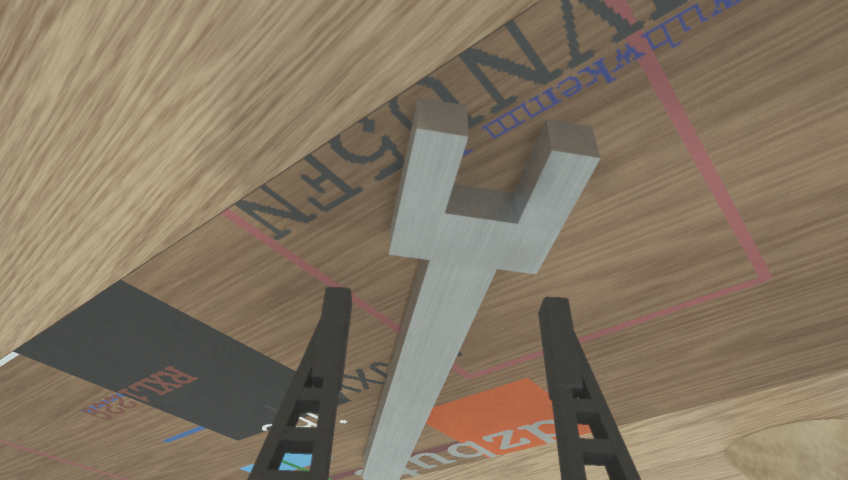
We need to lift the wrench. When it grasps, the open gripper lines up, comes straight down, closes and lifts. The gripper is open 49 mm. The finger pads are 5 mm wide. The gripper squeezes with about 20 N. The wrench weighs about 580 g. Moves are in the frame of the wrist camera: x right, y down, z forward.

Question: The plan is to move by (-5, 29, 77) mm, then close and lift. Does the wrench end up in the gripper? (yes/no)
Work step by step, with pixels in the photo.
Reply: Open fingertips: (362, 351) and (487, 356)
Their height above the table: 8 mm
Way in: clear.
The fingers overlap it by 5 mm from their tips.
Width at the pads: 21 mm
Once gripped, the pads press on it about 5° from head-on.
Weight: about 580 g
Center of mass: (424, 353), 2 mm horizontally from the middle of where it's gripped
The pads can hold that.
Answer: yes
